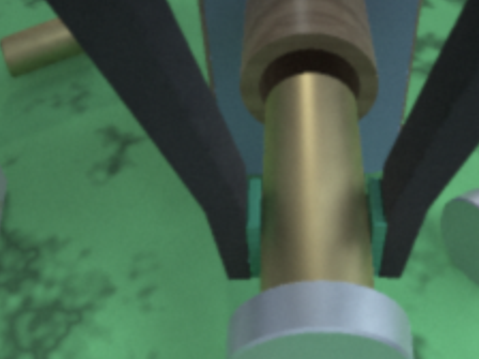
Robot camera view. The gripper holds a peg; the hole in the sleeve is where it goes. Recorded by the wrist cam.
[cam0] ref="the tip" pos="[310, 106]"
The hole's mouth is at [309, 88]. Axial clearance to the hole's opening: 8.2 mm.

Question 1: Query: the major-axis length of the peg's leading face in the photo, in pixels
82
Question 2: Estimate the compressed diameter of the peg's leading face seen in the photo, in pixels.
61
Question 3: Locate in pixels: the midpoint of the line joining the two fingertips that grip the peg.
[314, 253]
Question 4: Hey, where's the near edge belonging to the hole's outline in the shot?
[307, 48]
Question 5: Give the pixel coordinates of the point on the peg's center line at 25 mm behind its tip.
[313, 192]
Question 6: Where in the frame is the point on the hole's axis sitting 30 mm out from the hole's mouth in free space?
[314, 185]
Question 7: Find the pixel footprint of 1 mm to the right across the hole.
4.7
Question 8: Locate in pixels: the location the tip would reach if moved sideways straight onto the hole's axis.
[310, 111]
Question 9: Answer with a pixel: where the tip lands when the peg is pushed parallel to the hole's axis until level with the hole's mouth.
[309, 82]
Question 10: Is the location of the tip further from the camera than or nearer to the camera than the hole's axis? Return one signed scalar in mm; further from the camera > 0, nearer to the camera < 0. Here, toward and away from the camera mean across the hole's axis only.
-1.5
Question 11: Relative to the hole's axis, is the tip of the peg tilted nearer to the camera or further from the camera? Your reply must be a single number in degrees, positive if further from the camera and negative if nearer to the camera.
0
